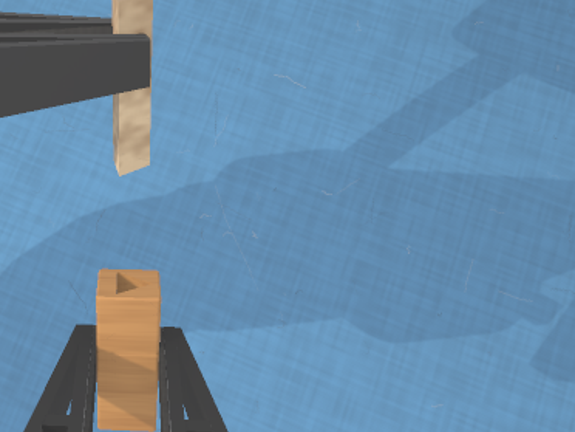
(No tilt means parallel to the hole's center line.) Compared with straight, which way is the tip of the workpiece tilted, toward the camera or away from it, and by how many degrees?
Away from the camera, 5°
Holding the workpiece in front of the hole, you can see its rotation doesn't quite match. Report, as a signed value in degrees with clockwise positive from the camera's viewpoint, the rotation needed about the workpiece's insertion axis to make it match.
+10 degrees
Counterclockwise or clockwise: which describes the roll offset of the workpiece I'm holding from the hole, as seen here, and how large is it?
Counterclockwise, 10°.
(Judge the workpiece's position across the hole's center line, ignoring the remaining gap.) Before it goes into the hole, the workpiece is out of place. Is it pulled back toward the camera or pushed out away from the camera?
Pushed out
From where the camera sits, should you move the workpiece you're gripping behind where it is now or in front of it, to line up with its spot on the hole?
In front
